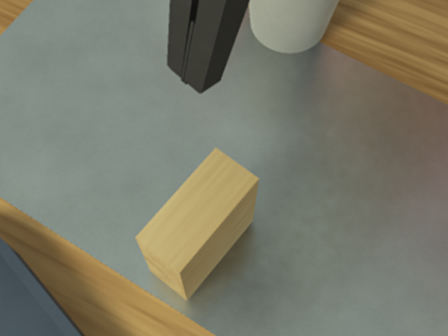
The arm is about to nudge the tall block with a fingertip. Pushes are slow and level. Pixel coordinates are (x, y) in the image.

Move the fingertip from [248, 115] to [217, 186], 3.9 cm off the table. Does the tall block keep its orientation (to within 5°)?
Yes.
